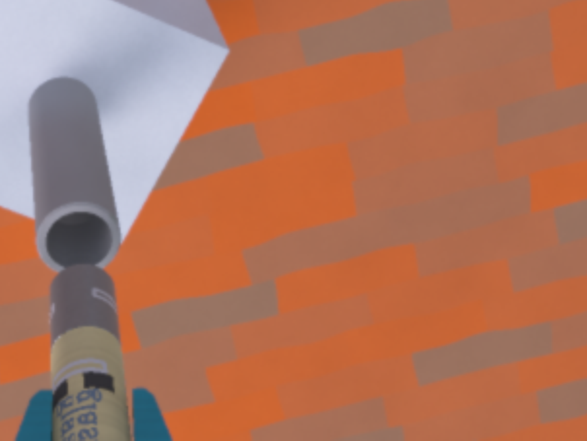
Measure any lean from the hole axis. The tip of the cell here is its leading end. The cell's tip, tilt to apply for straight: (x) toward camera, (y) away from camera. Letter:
y
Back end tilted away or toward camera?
away
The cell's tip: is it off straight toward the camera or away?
Toward, by 3°.
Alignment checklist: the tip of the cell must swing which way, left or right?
left
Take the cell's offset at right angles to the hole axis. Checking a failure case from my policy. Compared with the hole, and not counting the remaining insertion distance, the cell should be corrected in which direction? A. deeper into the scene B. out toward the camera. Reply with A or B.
B
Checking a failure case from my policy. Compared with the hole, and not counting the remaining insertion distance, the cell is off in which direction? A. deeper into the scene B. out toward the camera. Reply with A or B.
A
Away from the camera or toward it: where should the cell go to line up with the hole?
Toward it
